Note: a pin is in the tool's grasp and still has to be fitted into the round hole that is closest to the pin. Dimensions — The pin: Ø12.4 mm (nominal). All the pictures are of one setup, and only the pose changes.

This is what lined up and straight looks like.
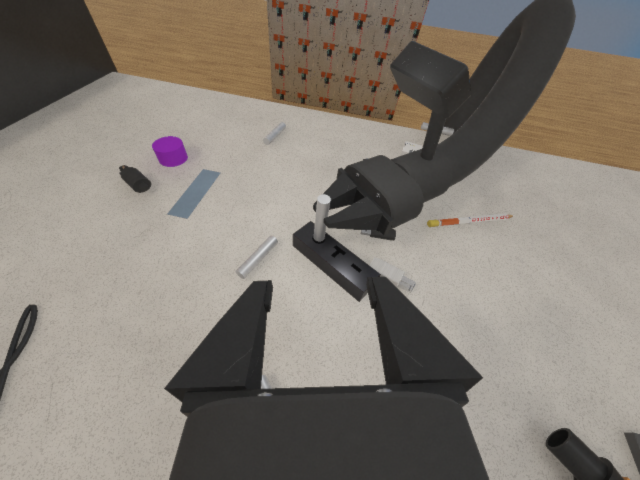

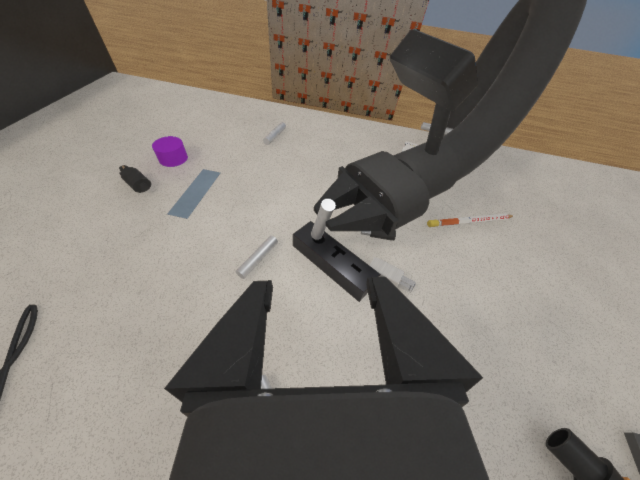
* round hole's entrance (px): (318, 238)
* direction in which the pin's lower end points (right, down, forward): [-0.18, 0.45, 0.88]

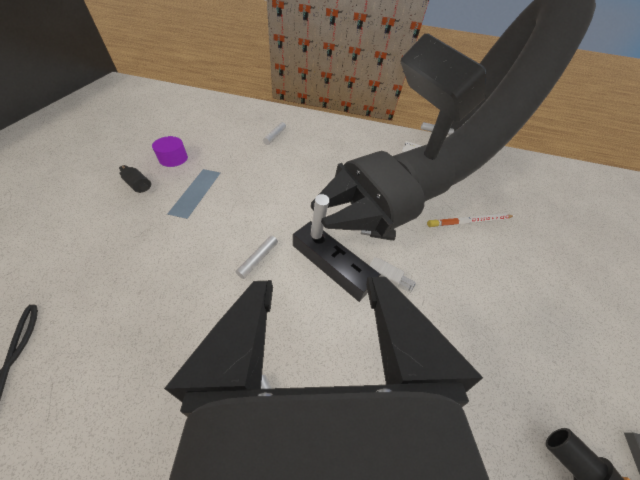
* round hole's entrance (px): (318, 238)
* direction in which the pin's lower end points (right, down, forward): [-0.09, 0.52, 0.85]

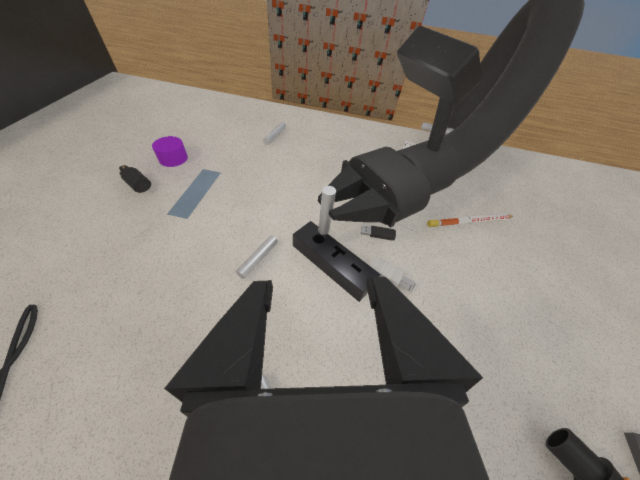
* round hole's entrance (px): (318, 238)
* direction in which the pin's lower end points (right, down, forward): [-0.07, 0.61, 0.79]

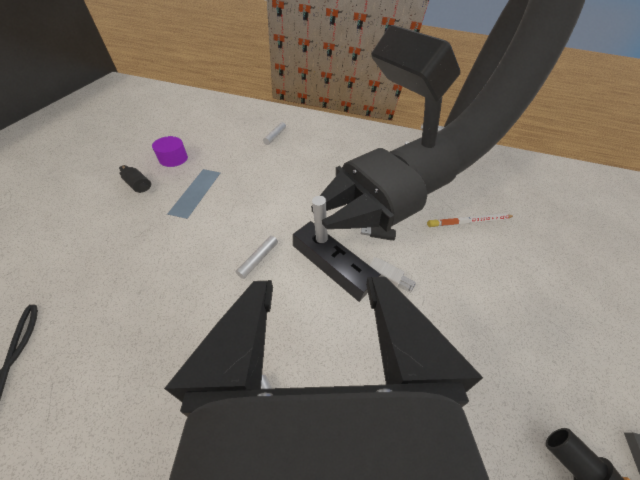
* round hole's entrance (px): (318, 238)
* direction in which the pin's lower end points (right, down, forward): [0.06, 0.61, 0.79]

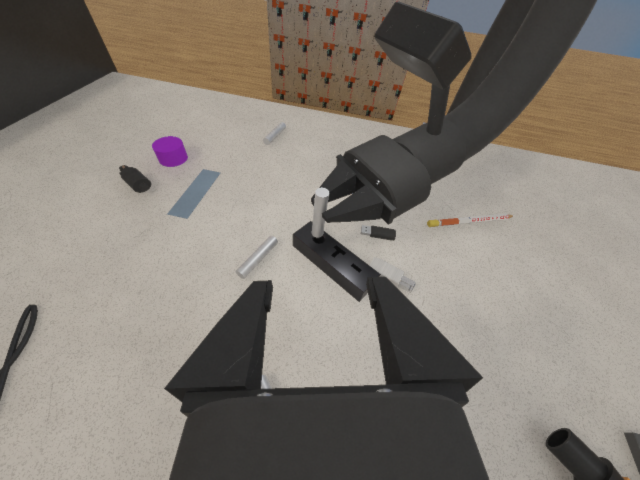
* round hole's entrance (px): (318, 238)
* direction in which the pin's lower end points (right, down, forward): [-0.07, 0.61, 0.79]

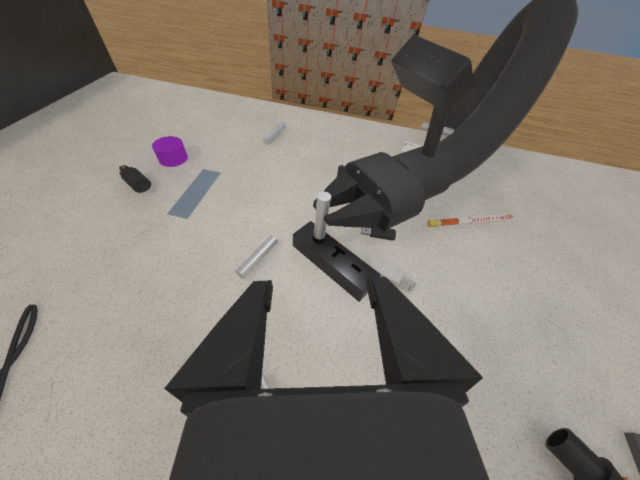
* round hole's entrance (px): (318, 238)
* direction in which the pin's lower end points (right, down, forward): [-0.07, 0.61, 0.79]

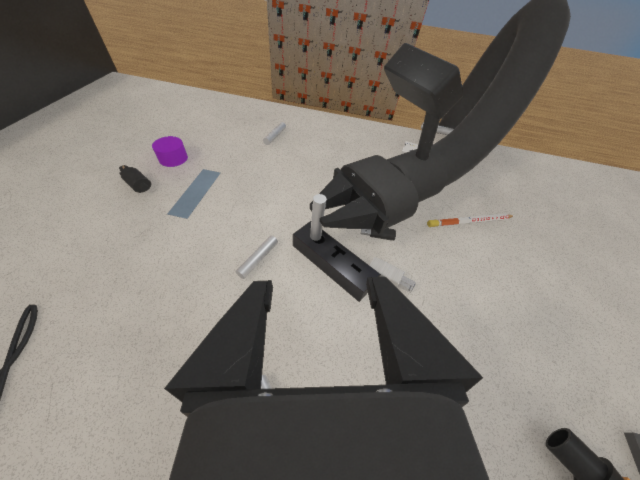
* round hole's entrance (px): (318, 238)
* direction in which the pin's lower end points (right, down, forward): [-0.07, 0.61, 0.79]
